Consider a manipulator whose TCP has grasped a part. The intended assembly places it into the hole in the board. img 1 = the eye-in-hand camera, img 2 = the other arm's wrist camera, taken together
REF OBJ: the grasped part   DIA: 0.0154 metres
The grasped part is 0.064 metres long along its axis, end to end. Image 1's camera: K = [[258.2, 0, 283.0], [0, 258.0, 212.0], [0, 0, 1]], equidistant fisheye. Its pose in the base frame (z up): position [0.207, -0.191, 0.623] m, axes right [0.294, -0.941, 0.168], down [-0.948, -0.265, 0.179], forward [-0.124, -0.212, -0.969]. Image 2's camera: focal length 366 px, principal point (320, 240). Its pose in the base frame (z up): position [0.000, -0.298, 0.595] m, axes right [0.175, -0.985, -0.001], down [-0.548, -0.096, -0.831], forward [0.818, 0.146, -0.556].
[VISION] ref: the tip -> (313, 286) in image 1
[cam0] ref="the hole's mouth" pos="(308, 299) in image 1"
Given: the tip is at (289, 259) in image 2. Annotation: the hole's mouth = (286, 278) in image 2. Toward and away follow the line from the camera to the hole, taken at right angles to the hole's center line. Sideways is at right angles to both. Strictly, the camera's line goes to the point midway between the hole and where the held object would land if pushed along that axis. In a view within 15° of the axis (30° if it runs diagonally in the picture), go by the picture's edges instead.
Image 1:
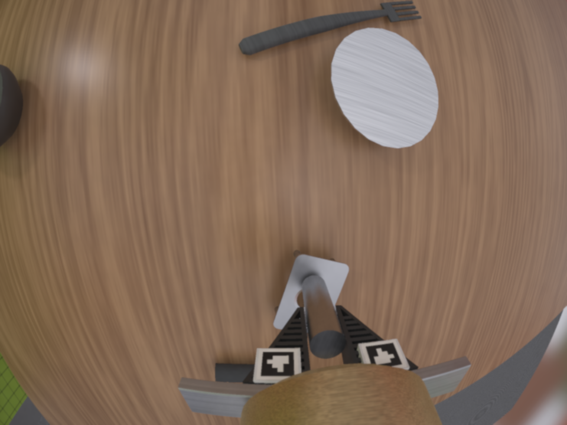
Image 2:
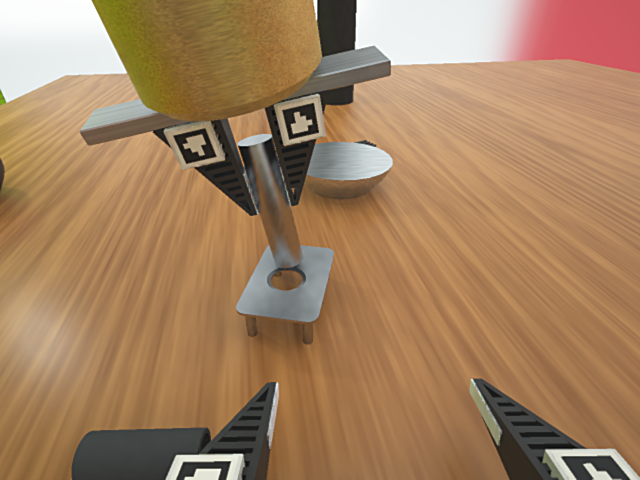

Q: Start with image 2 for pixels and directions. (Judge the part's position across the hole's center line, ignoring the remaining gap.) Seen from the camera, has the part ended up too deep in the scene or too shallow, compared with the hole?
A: Too deep

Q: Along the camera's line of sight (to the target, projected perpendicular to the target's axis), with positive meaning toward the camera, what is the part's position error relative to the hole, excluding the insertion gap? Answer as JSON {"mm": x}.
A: {"mm": -11.6}

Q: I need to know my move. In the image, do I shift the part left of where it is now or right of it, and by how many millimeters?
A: Left of it, 2.0 mm

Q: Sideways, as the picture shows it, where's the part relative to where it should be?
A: Too far right

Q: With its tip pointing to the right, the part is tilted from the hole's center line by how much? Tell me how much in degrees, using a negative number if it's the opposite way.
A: 10.6

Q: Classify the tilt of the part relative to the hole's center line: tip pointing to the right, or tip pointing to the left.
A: right

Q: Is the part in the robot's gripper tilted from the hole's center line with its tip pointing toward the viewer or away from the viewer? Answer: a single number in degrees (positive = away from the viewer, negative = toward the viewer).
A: -3.5

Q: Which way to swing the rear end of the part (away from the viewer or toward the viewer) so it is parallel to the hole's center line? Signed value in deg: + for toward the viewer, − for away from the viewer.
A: 3.5
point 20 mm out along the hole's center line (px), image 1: (317, 315)
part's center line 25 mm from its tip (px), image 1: (318, 303)
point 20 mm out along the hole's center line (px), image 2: (284, 245)
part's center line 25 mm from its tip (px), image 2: (277, 217)
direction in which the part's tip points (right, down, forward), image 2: [0.19, 0.84, 0.51]
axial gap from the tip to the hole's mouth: 3.3 mm
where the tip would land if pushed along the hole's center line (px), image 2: (289, 264)
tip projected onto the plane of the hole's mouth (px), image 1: (312, 284)
